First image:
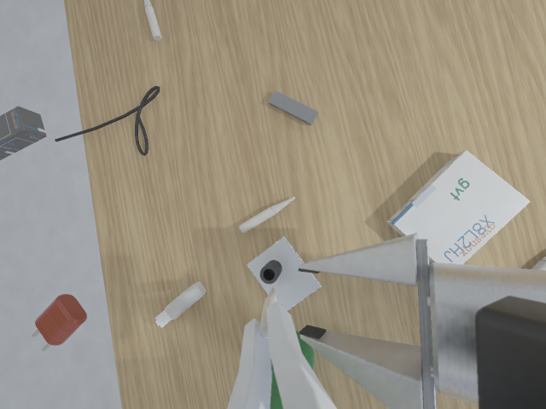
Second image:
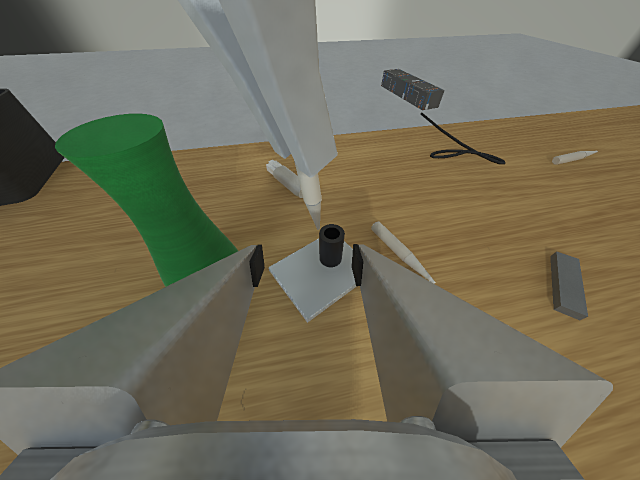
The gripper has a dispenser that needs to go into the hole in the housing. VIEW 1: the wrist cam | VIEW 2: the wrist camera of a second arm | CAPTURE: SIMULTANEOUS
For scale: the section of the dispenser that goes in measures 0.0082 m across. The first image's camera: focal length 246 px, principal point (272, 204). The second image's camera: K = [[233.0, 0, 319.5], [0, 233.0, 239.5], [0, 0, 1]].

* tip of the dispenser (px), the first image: (273, 288)
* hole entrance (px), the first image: (268, 274)
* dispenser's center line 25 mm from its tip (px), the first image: (270, 302)
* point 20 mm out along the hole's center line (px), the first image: (264, 280)
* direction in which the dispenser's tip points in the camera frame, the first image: [0.06, -0.06, 1.00]
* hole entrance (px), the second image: (331, 233)
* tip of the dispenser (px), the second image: (318, 228)
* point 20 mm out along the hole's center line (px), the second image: (333, 208)
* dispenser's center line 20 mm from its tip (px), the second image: (313, 204)
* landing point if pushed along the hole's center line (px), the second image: (318, 239)
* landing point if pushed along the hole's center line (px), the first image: (274, 284)

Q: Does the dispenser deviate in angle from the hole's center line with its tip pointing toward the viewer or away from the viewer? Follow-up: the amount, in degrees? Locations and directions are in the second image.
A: 6 deg away

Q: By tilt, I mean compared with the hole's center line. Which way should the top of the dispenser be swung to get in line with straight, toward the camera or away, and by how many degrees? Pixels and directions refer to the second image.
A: Away from the camera, 6°

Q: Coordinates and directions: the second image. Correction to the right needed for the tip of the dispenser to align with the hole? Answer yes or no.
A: yes

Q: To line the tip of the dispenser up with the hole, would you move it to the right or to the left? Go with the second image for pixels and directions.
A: right

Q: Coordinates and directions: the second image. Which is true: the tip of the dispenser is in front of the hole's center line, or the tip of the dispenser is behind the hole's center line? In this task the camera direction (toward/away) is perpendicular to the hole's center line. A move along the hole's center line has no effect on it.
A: in front

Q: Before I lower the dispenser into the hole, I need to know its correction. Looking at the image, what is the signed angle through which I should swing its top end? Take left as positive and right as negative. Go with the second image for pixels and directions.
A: -6°
